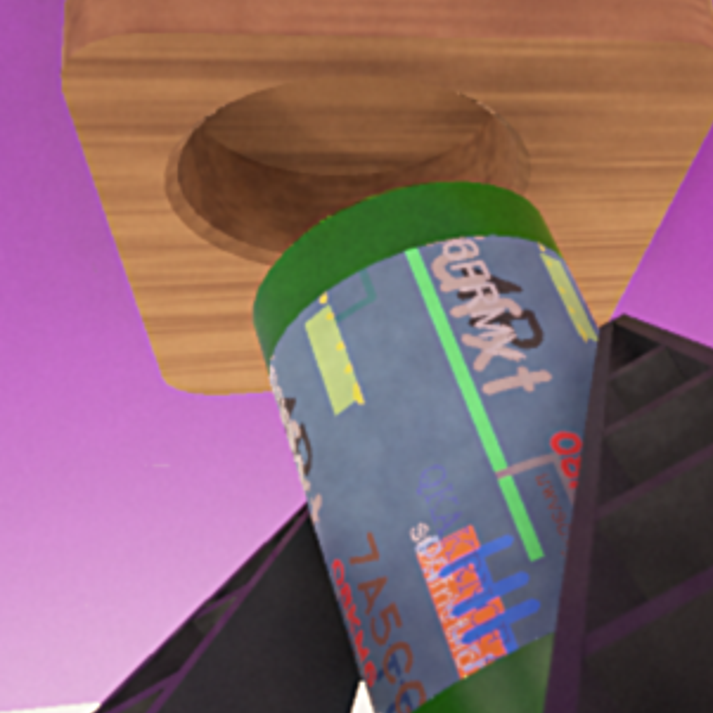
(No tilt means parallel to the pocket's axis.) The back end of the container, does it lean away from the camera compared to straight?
No

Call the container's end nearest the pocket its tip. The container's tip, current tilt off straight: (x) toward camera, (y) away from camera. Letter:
y

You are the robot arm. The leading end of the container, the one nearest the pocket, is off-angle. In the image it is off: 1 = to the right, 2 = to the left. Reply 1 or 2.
2

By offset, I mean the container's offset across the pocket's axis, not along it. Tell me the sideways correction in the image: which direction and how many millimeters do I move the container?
Left, 5.7 mm
